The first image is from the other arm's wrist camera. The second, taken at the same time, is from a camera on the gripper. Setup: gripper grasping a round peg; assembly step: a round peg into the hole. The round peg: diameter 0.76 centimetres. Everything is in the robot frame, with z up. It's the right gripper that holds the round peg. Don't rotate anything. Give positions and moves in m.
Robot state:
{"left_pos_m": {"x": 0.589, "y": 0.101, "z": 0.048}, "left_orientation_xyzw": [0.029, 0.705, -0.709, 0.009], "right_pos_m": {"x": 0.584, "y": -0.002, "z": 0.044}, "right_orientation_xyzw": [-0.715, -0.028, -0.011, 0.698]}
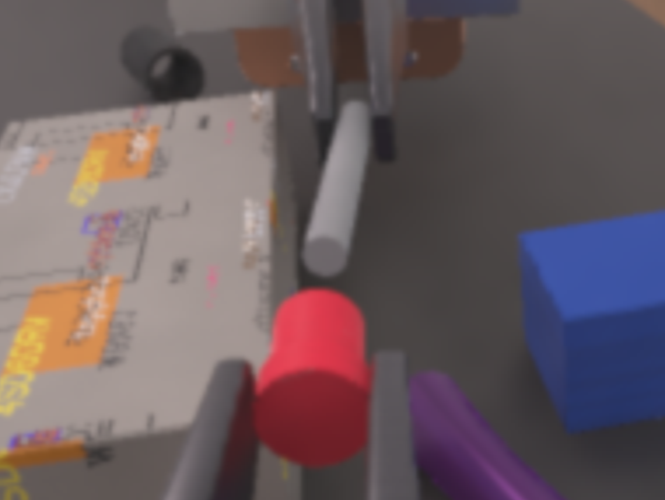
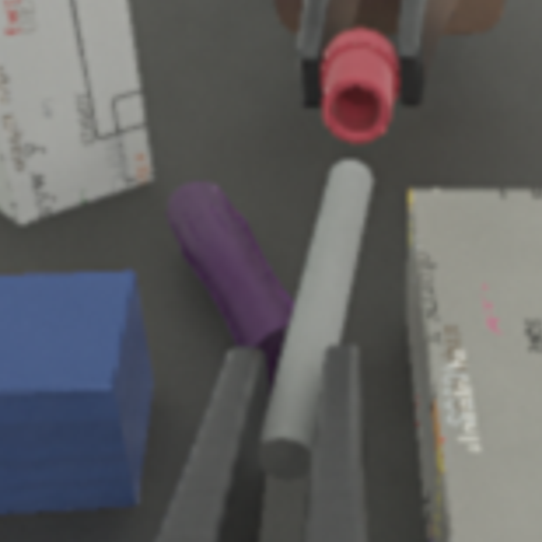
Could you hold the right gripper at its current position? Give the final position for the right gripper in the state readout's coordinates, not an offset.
{"x": 0.584, "y": -0.002, "z": 0.044}
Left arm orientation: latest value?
[0.029, 0.705, -0.709, 0.009]
